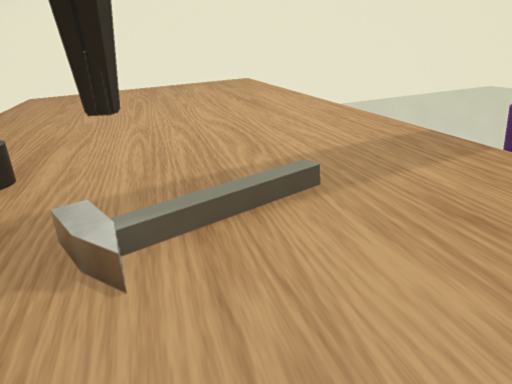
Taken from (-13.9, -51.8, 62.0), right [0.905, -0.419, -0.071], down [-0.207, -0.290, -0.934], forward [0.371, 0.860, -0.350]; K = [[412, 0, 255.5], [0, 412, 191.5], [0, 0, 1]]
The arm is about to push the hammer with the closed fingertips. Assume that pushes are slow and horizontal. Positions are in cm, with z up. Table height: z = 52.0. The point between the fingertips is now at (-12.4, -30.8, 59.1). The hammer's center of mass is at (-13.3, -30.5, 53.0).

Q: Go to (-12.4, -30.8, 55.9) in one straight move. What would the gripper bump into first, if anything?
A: Nothing
